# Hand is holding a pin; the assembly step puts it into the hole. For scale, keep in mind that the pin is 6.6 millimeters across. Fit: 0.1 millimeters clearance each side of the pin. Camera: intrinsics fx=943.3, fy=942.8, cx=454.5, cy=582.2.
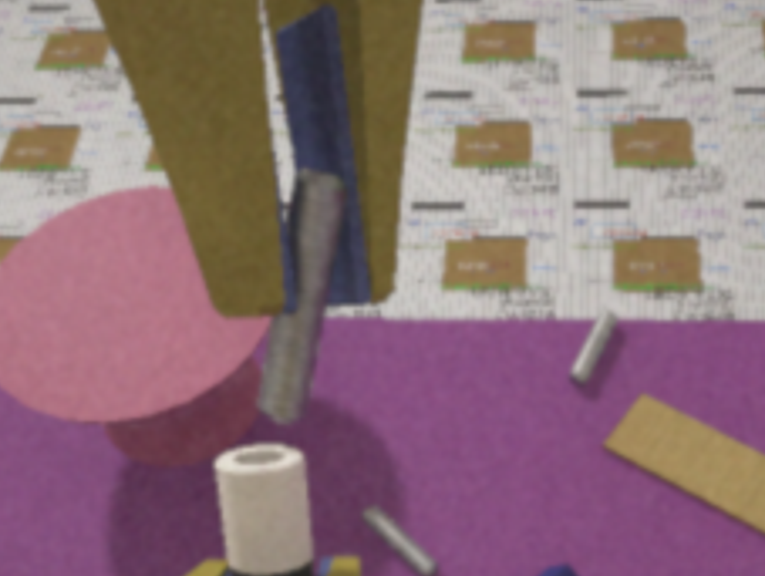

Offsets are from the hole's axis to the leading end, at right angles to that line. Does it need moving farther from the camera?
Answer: No.
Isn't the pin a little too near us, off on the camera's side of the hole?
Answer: No
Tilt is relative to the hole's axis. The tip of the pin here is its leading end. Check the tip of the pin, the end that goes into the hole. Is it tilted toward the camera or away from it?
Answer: Away from it
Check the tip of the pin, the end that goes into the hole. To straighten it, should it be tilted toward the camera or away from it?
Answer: Toward the camera
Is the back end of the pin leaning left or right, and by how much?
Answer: Right, 14.2°
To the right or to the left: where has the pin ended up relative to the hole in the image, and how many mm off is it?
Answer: To the right, 3.3 mm
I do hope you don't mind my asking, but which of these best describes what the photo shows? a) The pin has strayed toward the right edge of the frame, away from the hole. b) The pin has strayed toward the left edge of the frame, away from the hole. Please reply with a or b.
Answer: a
